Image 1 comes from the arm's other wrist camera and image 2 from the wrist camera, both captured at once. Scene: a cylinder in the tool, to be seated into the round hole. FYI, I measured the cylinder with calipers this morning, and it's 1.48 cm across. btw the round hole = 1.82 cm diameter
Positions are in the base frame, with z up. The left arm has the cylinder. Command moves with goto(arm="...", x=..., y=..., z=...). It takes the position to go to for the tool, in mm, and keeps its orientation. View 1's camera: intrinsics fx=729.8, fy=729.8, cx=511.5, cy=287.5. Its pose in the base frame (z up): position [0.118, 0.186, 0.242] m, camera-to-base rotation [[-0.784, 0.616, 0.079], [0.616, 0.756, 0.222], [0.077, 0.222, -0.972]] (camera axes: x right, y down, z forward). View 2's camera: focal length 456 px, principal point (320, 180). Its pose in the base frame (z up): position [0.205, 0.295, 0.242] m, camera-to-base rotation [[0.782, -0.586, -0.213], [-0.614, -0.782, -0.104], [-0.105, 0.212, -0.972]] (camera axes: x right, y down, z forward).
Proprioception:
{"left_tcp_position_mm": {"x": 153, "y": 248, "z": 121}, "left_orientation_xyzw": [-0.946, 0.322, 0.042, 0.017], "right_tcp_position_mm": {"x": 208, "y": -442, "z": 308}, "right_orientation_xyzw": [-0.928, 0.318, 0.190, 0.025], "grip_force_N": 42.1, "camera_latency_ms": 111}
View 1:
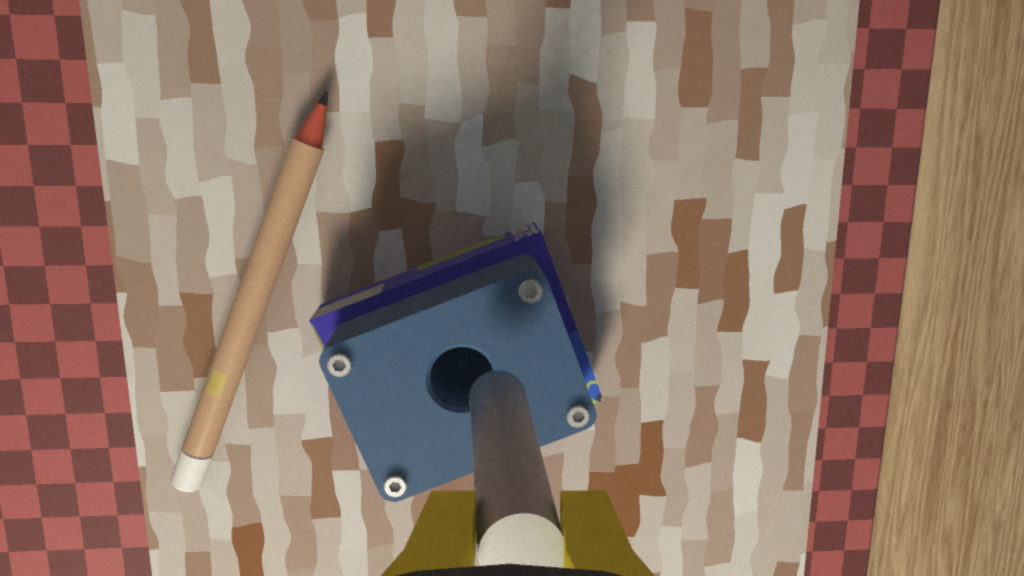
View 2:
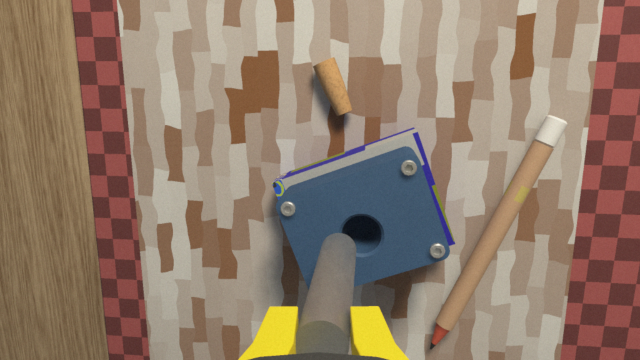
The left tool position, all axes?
{"x": 153, "y": 248, "z": 121}
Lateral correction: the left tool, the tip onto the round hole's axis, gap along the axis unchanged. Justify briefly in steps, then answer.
Now at {"x": 153, "y": 248, "z": 121}
Move by {"x": 8, "y": -5, "z": 0}
x: 153 + 8 = 161
y: 248 - 5 = 243
z: 121 + 0 = 121
So: goto(arm="left", x=161, y=243, z=121)
